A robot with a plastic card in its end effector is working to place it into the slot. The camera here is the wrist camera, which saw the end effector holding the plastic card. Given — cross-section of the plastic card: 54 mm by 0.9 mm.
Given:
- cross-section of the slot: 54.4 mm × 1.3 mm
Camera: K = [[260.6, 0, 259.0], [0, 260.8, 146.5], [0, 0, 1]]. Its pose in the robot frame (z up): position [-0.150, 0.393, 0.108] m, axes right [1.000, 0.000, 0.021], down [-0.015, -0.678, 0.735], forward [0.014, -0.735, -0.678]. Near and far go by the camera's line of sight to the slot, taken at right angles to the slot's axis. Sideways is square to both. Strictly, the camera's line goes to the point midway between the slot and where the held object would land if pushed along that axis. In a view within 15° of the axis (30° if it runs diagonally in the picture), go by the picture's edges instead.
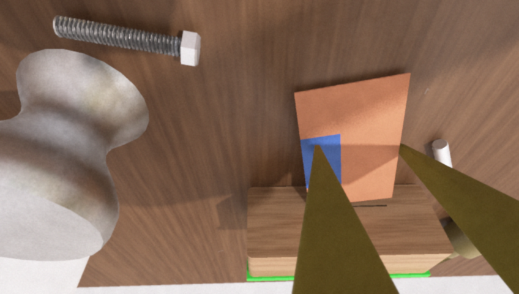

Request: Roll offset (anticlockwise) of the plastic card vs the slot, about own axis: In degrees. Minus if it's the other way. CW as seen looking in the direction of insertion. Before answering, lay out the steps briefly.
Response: Across its tip, its midline runs from (311, 206) to (389, 197)
Matched to the slot, that would run from (311, 207) to (389, 196)
So it's rolled about 1° clockwise
Final answer: -1
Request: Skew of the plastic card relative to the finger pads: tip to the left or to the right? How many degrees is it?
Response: 11° right
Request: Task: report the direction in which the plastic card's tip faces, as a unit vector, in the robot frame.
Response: [0.19, -0.96, 0.18]
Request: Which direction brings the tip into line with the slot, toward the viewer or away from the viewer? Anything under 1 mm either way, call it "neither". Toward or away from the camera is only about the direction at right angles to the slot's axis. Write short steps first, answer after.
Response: Tip at (349, 202), slot at (347, 206)
Gap along the axis ≈ 5.5 mm
Pushed straight in, it lands at (347, 206)
Its miss has a component of 0.0 px toward the viewer
Scale that way ≈ 1.2 px/mm
Offset = 0.0 / 1.2 = 0.0 mm
Final answer: neither
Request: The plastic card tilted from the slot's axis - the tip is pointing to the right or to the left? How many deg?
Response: 15° right
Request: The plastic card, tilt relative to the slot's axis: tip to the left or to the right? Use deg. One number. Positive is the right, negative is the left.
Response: 15
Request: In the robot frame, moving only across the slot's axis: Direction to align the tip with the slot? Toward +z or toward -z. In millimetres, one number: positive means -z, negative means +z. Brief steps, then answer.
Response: Move to the right ≈ 0.0 mm, along [0.82, 0.00, 0.57]
Move away from the viewer ≈ 0.0 mm, along [0.57, 0.00, -0.82]
z: 0.0 × 0.57 + 0.0 × -0.82 = 0.0 mm
Final answer: 0.0
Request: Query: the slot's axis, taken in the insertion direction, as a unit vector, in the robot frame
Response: [0.00, -1.00, 0.00]
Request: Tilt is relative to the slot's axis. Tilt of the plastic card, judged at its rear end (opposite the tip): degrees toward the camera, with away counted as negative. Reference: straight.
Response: -2°
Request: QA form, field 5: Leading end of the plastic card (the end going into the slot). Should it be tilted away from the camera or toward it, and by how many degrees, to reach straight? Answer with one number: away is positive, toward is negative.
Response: 2°
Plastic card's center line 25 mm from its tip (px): (349, 175)
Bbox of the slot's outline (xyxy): [309, 204, 385, 207]
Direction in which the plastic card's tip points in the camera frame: [0.20, 0.78, 0.59]
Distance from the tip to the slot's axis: 0.0 mm
